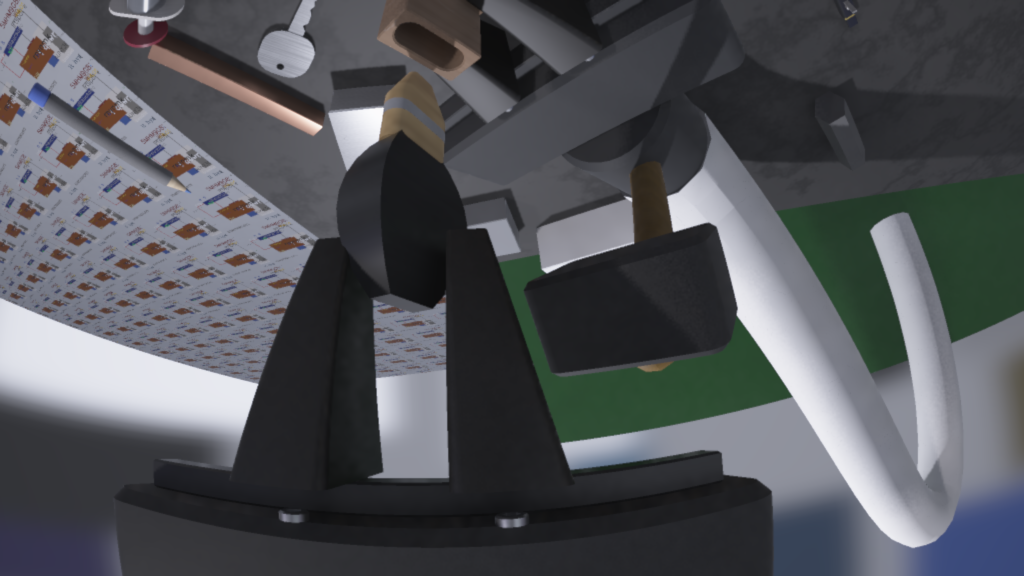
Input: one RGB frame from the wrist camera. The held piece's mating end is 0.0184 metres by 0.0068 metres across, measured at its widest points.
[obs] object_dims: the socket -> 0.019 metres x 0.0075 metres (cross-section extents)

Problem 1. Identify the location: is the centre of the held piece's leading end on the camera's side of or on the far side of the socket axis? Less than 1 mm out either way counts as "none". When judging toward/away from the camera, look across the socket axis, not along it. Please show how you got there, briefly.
Tip at (420, 81), socket at (429, 47)
Gap along the axis ≈ 3.9 mm
Pushed straight in, it lands at (421, 71)
Its miss has a component of 24.4 px away from the camera
Scale that way ≈ 3.04 px/mm
Offset = 24.4 / 3.04 = 8.0 mm
Answer: far side

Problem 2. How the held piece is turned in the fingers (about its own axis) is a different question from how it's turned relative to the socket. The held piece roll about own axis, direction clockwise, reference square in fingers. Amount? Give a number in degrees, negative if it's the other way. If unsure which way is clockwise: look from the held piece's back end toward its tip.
-29

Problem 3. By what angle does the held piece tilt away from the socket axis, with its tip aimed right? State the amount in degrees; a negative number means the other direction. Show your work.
Tip at (420, 81)
50 mm back along its center line: (403, 276)
If it were straight, that would be at (408, 273)
The difference has a component of 5.4 px left
At about 5.32 px/mm, that's 5.4 / 5.32 = 1.0 mm
Its back end leans asin(1.0 / 50) = 1° that way, so its tip points right
Answer: 1

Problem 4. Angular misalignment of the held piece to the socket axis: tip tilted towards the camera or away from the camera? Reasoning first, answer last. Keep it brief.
Tip at (420, 81)
50 mm back along its center line: (403, 276)
If it were straight, that would be at (408, 273)
The difference has a component of 3.2 px away from the camera
At about 1.95 px/mm, that's 3.2 / 1.95 = 1.6 mm
Its back end leans asin(1.6 / 50) = 2° that way, so its tip points towards the camera
Answer: towards

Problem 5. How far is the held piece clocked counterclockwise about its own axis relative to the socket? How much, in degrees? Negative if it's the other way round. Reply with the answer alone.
-16

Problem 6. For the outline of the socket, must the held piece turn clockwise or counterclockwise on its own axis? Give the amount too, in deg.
counterclockwise, 16°
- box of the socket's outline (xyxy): [394, 23, 463, 70]
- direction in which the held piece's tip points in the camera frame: [-0.04, -0.95, 0.30]
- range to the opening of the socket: 10.6 cm
